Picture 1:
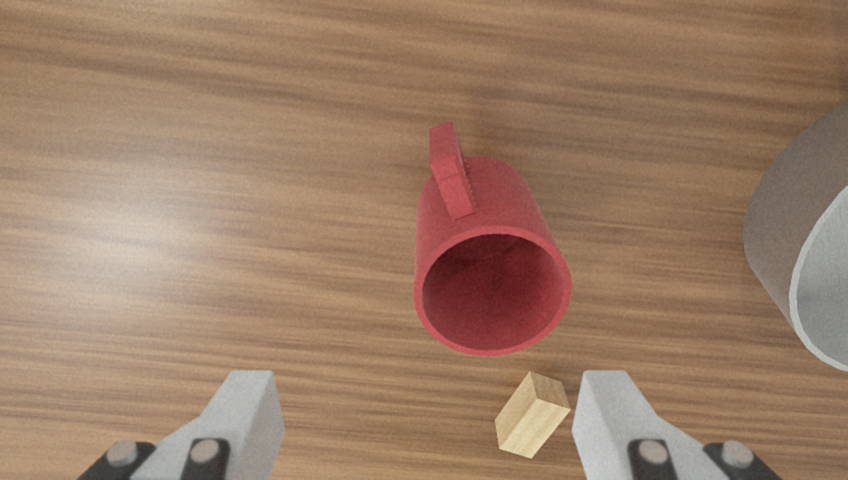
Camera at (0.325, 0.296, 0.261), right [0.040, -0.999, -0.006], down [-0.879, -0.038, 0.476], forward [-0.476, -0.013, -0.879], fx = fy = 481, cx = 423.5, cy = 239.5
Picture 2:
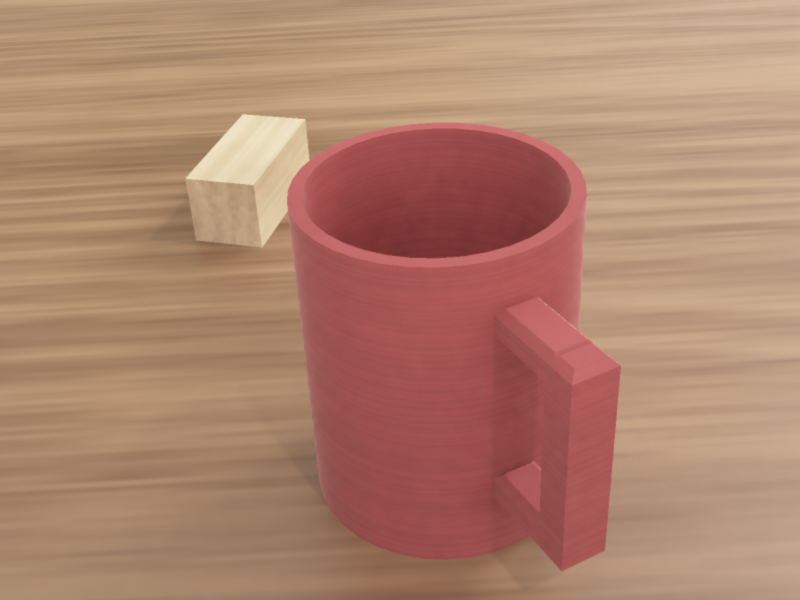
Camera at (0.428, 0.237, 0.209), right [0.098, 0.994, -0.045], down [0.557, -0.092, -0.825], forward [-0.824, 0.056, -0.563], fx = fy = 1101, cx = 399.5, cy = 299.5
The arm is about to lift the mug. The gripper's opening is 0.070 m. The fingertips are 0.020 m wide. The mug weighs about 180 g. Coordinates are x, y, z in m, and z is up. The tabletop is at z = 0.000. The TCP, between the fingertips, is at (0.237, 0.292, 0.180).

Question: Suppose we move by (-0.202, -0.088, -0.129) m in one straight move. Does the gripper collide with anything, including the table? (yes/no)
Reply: no

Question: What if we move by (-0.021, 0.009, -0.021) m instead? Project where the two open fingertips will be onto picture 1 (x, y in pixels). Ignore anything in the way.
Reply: (275, 396) and (514, 396)

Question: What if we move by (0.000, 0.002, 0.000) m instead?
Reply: (270, 401) and (568, 401)

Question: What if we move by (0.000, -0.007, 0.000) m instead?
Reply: (310, 403) and (607, 403)
